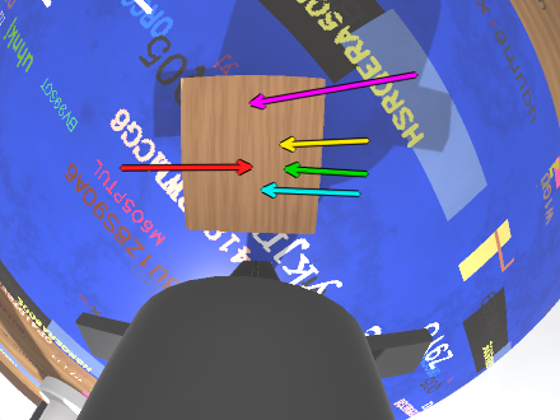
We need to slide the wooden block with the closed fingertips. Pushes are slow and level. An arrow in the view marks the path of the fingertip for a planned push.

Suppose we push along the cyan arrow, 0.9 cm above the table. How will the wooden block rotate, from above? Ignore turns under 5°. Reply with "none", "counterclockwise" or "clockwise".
clockwise
